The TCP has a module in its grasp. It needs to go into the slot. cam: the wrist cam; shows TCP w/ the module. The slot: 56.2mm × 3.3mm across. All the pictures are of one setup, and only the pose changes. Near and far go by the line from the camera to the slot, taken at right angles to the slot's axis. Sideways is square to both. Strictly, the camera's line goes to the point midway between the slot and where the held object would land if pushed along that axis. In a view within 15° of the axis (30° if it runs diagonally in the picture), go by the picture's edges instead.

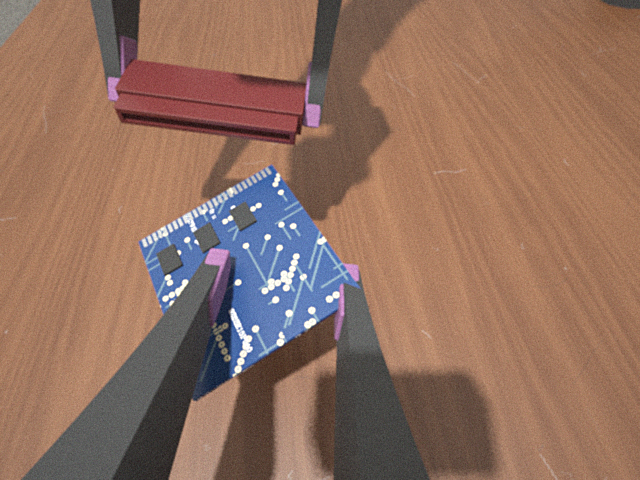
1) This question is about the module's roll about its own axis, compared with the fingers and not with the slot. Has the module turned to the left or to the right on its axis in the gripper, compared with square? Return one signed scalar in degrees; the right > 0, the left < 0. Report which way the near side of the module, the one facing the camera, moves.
-20
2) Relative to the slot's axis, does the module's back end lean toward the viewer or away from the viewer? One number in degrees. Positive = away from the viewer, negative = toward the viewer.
-20
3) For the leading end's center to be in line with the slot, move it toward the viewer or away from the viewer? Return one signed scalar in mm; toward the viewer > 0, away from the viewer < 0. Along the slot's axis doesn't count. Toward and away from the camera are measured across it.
19
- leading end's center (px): (207, 203)

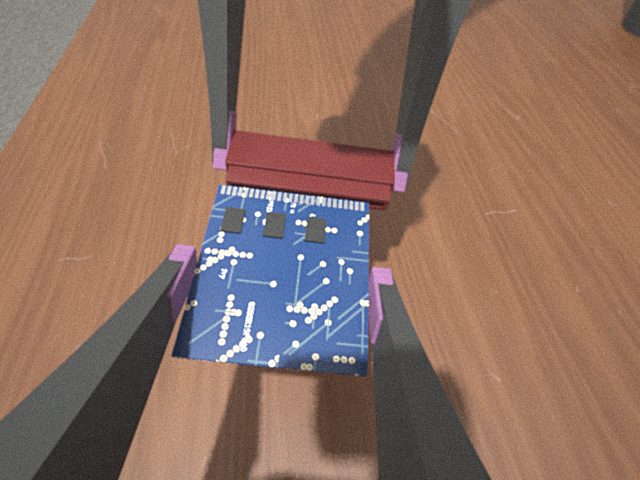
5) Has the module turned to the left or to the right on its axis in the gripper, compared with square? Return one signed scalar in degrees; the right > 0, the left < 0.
0
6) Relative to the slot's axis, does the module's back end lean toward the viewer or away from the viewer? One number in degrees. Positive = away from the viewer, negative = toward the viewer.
0
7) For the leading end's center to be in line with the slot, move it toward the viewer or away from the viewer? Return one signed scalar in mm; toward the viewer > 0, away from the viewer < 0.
-1
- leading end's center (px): (294, 194)

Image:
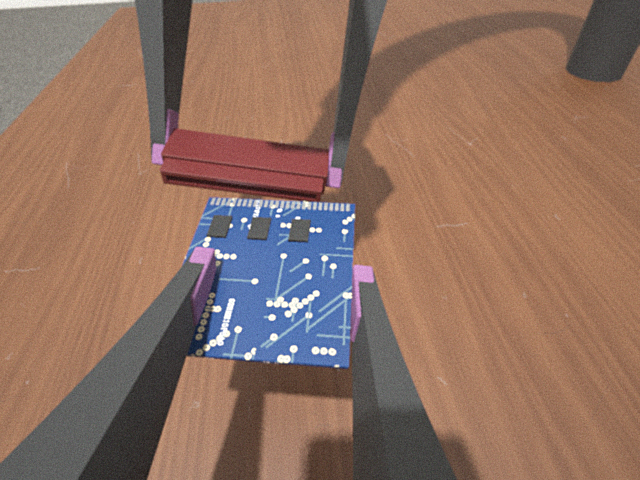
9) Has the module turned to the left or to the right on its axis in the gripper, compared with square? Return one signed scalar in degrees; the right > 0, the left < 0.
-7
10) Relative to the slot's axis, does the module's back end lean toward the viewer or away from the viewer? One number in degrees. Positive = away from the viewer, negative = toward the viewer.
0
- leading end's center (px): (281, 201)

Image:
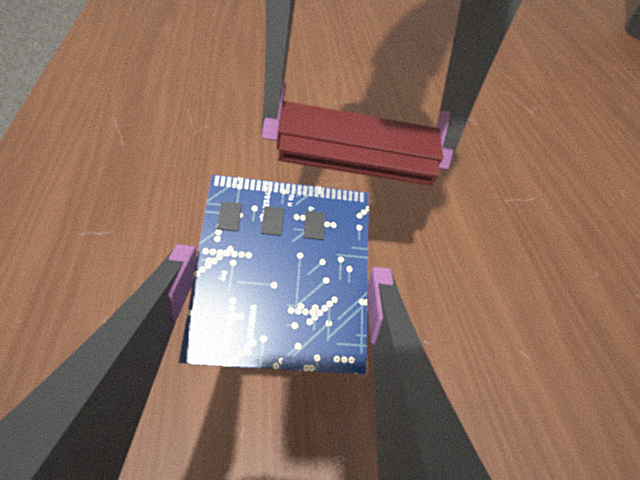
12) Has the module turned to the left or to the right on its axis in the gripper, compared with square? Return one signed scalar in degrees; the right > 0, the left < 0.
3
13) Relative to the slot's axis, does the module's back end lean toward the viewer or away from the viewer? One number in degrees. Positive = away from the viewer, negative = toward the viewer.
11
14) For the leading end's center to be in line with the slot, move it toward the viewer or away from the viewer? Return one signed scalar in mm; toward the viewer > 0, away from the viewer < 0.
-2
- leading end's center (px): (291, 184)

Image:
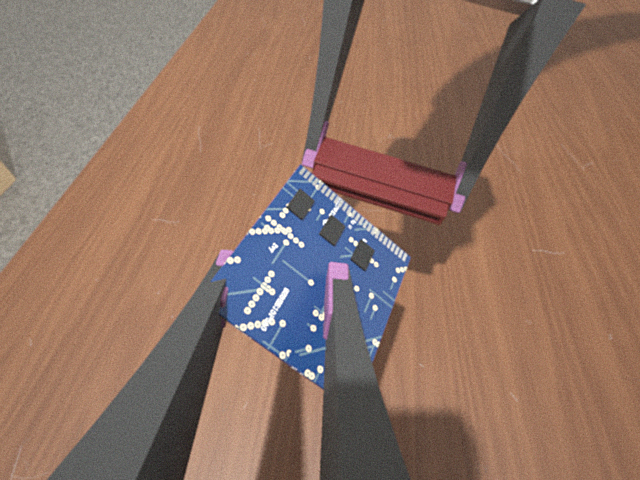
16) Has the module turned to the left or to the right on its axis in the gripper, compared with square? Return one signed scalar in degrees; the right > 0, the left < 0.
26
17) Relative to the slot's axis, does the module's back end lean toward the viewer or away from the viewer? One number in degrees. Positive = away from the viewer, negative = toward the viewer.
-6
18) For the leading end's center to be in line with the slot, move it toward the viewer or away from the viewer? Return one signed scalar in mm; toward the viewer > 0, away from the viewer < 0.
-16
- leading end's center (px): (356, 213)

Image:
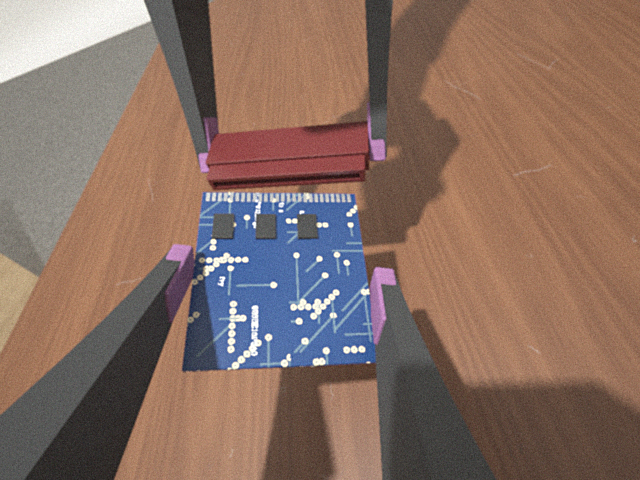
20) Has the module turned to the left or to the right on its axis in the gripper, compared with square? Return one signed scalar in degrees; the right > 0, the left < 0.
0
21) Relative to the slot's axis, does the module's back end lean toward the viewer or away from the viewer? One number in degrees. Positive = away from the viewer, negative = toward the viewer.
1
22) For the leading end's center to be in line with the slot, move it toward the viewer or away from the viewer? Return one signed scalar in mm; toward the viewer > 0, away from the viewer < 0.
0
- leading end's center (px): (280, 194)

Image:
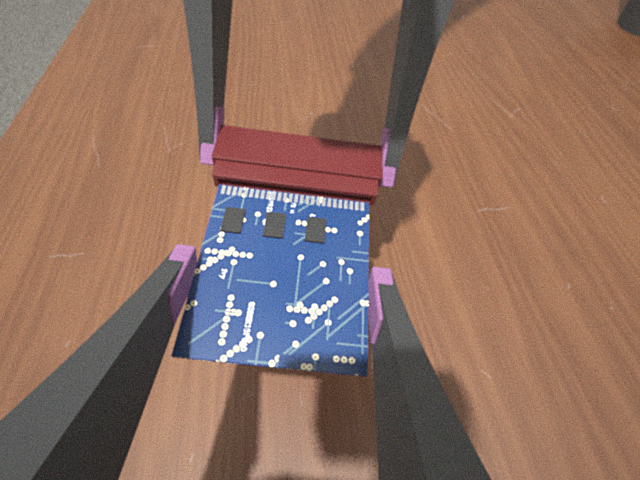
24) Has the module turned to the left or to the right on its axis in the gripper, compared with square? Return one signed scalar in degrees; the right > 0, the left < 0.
0
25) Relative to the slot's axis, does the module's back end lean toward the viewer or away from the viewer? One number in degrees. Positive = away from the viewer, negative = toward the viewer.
0
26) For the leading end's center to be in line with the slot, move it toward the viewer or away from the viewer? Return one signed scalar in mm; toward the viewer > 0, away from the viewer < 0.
0
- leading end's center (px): (294, 194)

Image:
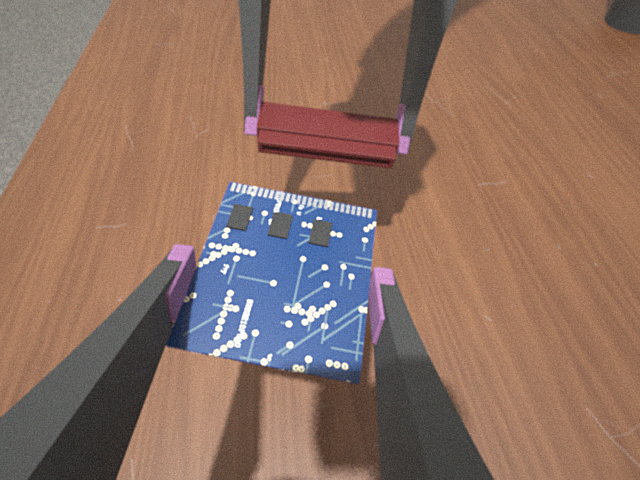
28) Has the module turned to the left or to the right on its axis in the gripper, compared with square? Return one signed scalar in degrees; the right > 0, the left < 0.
0
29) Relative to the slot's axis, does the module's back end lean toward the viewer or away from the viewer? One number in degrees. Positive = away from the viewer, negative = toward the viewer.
-1
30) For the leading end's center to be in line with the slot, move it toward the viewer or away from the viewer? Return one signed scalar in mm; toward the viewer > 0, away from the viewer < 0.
-11
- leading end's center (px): (303, 196)
